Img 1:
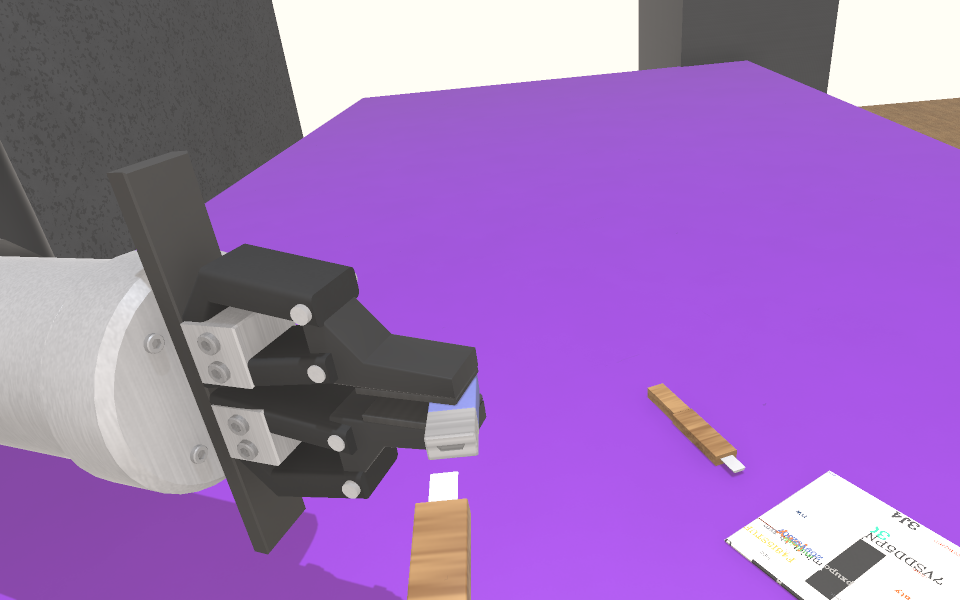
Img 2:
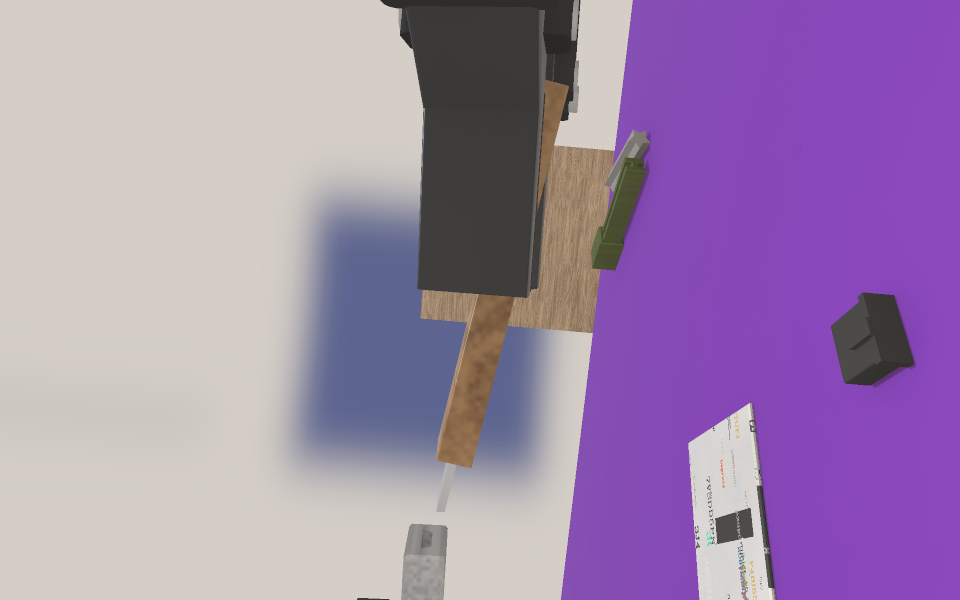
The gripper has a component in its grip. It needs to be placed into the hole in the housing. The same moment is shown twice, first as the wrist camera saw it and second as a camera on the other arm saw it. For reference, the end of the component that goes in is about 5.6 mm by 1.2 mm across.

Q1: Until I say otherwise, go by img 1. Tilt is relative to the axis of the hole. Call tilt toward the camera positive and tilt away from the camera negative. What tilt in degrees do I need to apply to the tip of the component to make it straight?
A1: -10°
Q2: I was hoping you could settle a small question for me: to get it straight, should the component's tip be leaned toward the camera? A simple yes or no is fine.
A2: No
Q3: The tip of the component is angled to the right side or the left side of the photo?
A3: It is angled to the left side.
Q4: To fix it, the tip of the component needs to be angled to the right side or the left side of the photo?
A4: It needs to be angled to the right side.
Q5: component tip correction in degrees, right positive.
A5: 2
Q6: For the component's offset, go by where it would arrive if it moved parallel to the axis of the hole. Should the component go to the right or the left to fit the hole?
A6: It should go to the right.
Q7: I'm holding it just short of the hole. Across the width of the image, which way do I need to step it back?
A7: To the right.
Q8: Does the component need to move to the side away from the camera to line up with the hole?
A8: No
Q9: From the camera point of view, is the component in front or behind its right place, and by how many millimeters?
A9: Behind, 2.0 mm
